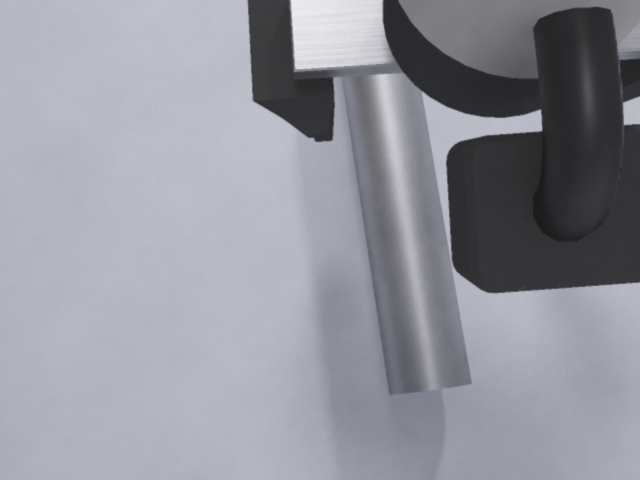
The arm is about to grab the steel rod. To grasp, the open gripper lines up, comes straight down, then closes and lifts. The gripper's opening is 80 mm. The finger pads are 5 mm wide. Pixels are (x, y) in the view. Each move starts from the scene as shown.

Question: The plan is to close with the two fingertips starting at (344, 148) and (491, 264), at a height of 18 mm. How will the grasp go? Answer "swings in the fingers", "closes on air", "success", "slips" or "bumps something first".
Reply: slips

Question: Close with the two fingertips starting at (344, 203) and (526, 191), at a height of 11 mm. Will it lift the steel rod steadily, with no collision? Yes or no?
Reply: Yes
